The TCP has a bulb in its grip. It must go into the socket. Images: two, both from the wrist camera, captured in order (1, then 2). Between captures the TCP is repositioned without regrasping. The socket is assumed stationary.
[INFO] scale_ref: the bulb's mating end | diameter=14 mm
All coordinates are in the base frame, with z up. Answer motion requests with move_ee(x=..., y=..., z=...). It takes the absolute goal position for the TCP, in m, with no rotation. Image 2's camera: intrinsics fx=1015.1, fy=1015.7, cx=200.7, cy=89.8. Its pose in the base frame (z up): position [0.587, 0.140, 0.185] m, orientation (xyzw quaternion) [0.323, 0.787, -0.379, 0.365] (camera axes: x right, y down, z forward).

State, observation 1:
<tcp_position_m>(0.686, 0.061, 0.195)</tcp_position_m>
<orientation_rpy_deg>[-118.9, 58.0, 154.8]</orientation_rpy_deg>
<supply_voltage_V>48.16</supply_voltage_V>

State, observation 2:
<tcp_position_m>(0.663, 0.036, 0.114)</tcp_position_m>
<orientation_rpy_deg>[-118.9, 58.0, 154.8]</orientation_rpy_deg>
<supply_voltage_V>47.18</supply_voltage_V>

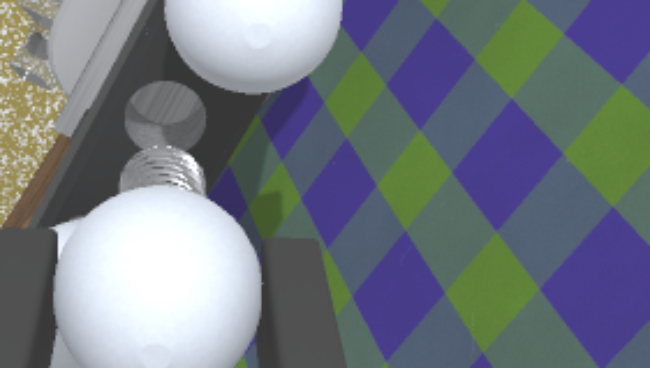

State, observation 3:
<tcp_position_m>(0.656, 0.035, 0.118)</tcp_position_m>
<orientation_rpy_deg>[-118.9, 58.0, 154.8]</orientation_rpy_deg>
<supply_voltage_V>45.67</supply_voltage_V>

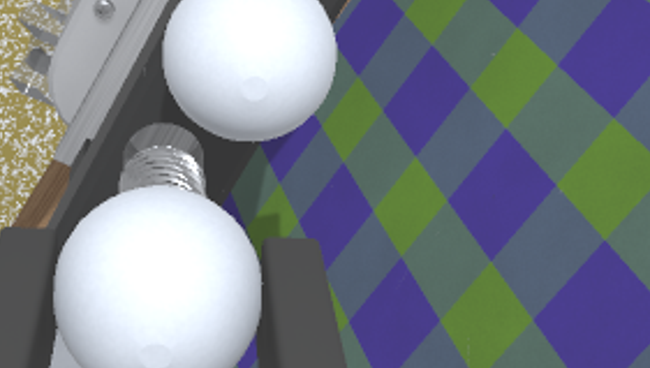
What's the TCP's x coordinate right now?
0.656 m
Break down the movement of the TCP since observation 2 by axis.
(-0.007, -0.001, 0.004)
